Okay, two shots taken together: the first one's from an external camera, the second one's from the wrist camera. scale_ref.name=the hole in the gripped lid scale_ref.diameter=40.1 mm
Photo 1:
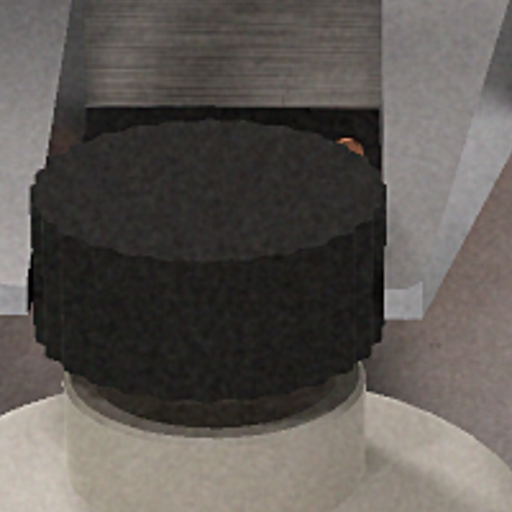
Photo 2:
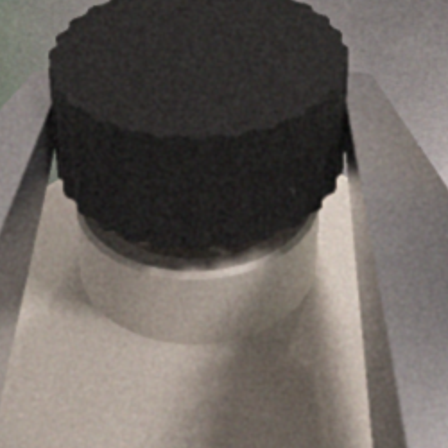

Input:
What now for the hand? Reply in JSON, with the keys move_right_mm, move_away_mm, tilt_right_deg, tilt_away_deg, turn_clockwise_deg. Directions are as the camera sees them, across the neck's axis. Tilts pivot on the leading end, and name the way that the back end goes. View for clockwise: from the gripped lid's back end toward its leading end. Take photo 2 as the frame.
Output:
{"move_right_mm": -0.6, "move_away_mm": -0.2, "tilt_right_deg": 0, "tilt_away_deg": 0, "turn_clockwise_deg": 0}
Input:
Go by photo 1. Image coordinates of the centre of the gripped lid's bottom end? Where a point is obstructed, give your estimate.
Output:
[209, 322]
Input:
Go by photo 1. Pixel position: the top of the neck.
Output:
[214, 370]
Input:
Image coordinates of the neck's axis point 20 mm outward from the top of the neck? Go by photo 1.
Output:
[213, 227]
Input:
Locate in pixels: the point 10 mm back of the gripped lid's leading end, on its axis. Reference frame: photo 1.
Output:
[208, 250]
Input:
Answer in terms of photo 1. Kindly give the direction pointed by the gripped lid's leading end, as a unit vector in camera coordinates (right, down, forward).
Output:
[0.01, 0.93, 0.38]
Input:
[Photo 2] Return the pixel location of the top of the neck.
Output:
[197, 190]
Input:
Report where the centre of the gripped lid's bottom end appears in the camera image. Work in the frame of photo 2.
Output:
[201, 153]
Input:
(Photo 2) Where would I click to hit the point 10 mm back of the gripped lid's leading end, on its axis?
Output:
[200, 99]
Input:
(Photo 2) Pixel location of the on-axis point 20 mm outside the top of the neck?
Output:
[195, 82]
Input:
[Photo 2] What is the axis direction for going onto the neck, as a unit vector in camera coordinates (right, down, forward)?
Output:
[0.00, 0.90, 0.43]
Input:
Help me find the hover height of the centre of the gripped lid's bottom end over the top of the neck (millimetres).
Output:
7
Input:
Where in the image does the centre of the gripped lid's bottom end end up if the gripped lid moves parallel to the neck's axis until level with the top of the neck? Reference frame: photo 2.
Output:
[201, 189]
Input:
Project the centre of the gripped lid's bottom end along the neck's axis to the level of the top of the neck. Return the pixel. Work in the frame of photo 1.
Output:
[209, 371]
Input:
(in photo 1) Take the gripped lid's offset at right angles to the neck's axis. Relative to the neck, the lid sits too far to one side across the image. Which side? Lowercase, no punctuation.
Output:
left
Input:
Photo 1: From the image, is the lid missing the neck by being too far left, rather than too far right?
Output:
Yes
